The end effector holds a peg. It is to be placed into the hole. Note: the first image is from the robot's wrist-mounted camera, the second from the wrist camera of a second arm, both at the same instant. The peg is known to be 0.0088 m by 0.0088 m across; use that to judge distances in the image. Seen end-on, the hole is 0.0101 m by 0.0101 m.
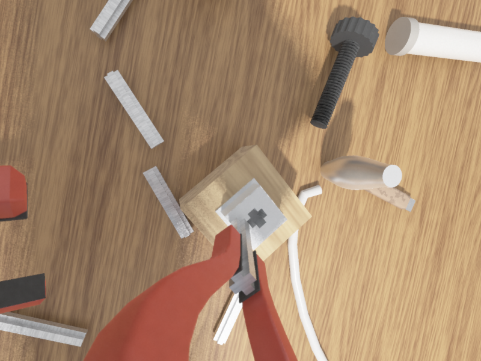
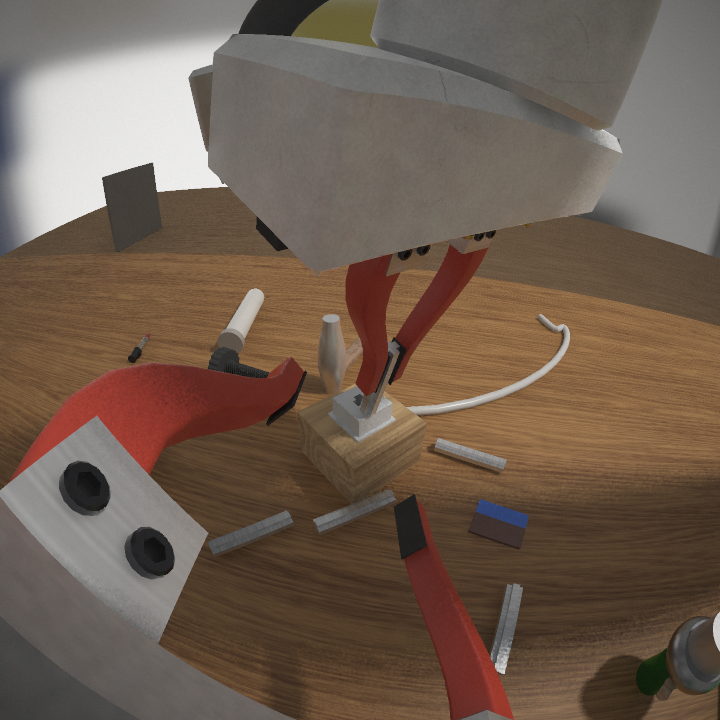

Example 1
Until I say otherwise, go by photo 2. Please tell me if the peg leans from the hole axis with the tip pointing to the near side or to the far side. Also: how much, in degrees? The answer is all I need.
far side, 11°

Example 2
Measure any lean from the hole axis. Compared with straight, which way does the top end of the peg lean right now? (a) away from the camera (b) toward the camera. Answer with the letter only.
b

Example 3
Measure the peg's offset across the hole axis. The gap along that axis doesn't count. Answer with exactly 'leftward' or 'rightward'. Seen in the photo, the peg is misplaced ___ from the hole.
rightward

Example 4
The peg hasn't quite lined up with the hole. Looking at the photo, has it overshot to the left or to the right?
It has overshot to the right.

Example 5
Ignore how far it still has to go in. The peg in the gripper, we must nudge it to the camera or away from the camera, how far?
Away from the camera, 10 mm.

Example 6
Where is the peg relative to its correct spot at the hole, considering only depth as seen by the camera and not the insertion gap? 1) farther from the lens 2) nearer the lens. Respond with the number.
2

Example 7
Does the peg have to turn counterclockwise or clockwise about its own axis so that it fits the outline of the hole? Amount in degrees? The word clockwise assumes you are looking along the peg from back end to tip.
0°

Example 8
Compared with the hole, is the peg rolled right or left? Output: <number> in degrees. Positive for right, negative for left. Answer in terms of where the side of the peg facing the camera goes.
0

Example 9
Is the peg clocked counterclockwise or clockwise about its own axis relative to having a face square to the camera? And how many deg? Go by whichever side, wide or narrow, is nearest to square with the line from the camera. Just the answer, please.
clockwise, 35°

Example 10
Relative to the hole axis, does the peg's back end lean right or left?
right

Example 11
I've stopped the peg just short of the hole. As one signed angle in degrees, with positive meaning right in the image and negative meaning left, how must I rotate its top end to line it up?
-10°
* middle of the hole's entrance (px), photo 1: [257, 218]
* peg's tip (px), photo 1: [239, 226]
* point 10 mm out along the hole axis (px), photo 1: [263, 222]
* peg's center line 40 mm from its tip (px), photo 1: [241, 271]
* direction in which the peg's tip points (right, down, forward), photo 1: [-0.03, -0.25, 0.97]
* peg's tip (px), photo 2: [368, 408]
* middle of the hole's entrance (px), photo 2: [362, 400]
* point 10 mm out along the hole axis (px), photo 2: [362, 386]
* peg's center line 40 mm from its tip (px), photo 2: [386, 358]
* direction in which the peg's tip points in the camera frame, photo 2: [-0.18, 0.67, 0.72]
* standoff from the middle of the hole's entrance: 3 mm
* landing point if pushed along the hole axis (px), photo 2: [367, 412]
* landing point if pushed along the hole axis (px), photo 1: [238, 224]

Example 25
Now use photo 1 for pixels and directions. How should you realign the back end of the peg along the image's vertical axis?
Tilt it up
